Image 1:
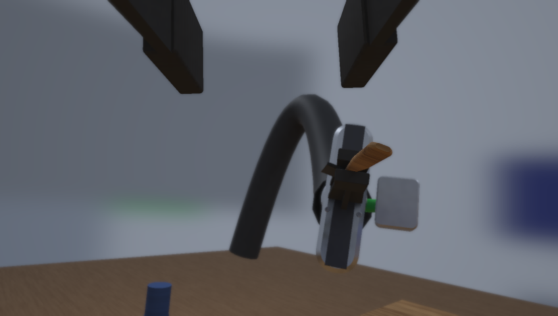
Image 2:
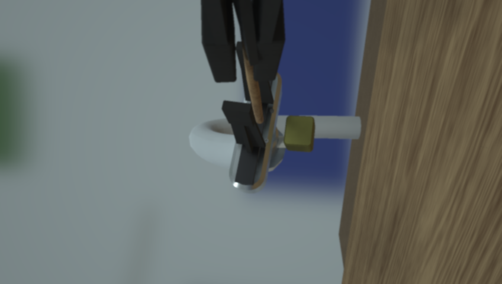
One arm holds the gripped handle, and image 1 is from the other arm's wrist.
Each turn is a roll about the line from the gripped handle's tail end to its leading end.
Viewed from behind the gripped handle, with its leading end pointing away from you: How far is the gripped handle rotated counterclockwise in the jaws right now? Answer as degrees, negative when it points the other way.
11
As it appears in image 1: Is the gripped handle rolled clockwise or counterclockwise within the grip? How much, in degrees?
11° clockwise
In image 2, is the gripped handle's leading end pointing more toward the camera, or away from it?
Away
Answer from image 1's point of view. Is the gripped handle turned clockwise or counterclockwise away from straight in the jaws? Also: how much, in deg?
11° clockwise
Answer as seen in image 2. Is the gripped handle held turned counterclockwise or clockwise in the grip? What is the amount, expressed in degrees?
11° counterclockwise
